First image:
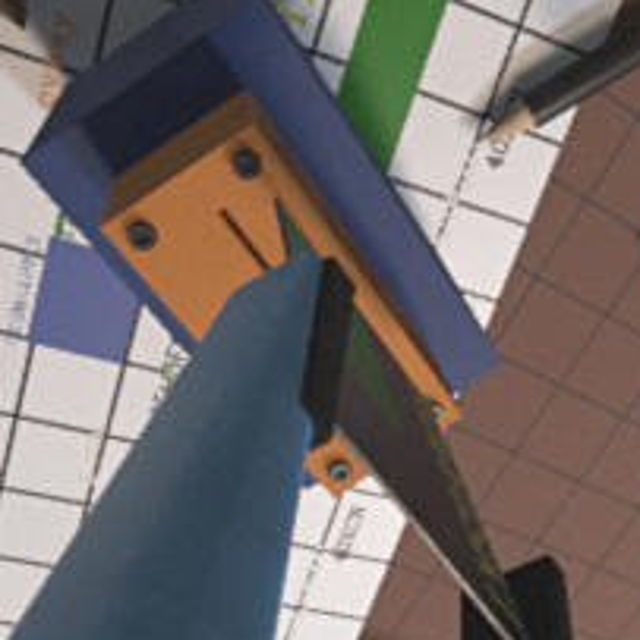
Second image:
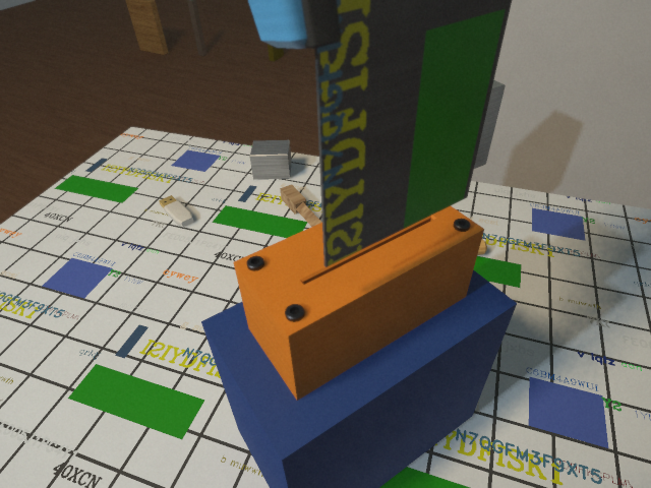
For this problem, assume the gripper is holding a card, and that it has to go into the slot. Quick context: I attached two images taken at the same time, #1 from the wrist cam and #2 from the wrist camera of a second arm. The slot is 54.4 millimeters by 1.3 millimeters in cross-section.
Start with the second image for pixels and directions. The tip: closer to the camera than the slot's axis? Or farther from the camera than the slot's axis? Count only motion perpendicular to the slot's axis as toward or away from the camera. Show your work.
The second image: tip at (401, 229), slot at (372, 246)
The first image: tip at (358, 310), slot at (302, 314)
Let g be the gap along the axis, d the offset away from the second image's camera, and s the offset to the right in the second image
s ≈ 8.4 mm
In the second image it looks 5.6 mm out along the axis: 0.73 g + 0.68 d - 0.03 s = 5.6
In the first image it looks 10.8 mm across the axis (right is positive): -0.95 d + 0.32 s = 10.8
Solving: g = 16.0 mm, d = -8.5 mm
=> closer
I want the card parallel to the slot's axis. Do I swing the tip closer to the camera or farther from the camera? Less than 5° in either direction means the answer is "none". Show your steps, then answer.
Tip at (401, 229)
50 mm back along its center line: (420, 57)
If it were straight, that would be at (420, 57)
The difference has a component of 0.0 px closer to the camera
At about 1.68 px/mm, that's 0.0 / 1.68 = 0.0 mm
Its rear end leans asin(0.0 / 50) = 0° that way
=> none
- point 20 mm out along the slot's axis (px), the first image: (310, 353)
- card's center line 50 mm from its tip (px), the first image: (399, 428)
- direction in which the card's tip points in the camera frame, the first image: [-0.23, -0.48, 0.85]
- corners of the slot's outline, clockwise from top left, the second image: (305, 278), (429, 217), (431, 219), (307, 281)
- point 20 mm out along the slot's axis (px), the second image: (375, 198)
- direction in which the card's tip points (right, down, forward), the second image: [0.03, 0.74, 0.67]
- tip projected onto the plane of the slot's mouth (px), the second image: (397, 267)
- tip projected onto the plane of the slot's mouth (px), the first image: (348, 282)
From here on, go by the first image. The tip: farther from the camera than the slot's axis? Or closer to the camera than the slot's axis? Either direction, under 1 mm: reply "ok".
closer
